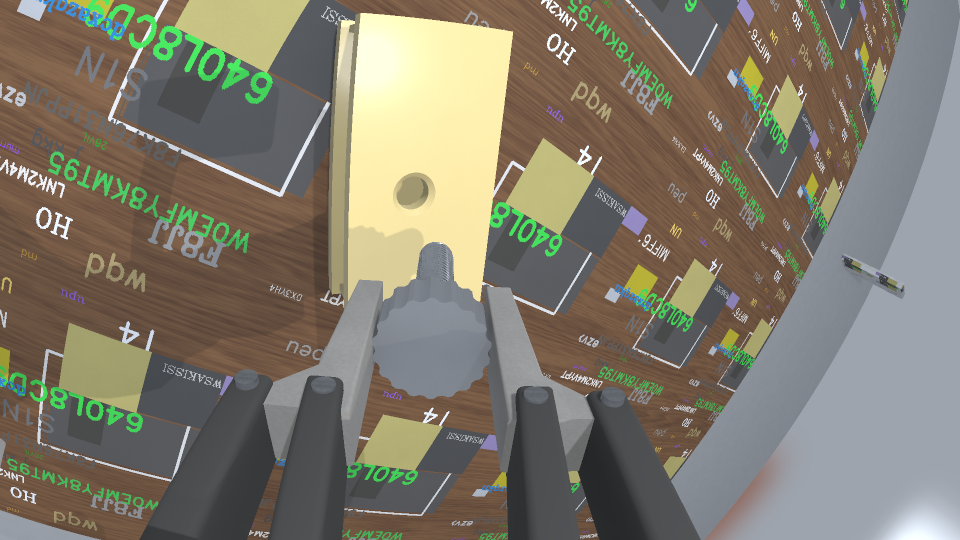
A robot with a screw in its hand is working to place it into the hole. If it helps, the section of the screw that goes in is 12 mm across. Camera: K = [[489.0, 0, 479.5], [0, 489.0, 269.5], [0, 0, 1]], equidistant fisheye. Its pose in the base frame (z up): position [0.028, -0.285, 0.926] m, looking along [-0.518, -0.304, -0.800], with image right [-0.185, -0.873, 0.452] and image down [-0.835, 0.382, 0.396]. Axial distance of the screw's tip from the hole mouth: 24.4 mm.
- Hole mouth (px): (414, 194)
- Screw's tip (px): (436, 257)
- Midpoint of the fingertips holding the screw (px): (433, 306)
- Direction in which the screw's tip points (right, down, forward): [-0.06, -0.40, 0.91]
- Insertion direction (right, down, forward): [-0.45, -0.40, 0.80]
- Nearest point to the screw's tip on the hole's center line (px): (439, 213)
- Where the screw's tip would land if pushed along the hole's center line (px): (412, 233)
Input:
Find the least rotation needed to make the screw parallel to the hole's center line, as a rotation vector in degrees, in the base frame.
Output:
[22, -7, 0]
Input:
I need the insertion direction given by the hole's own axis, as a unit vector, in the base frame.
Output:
[0.00, 0.00, -1.00]
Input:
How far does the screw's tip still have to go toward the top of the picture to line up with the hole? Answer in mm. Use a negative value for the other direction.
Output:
15.6
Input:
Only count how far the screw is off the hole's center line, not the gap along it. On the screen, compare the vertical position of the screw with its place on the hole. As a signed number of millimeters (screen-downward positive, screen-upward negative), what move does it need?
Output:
-15.6 mm
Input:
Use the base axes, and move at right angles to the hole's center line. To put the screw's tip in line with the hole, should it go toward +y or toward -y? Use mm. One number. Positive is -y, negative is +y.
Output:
4.9
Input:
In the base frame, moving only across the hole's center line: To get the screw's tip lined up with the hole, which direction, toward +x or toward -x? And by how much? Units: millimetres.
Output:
14.9 mm +x
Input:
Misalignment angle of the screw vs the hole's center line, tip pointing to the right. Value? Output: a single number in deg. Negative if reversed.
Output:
23
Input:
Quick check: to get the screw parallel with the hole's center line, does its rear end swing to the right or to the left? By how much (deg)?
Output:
23° right
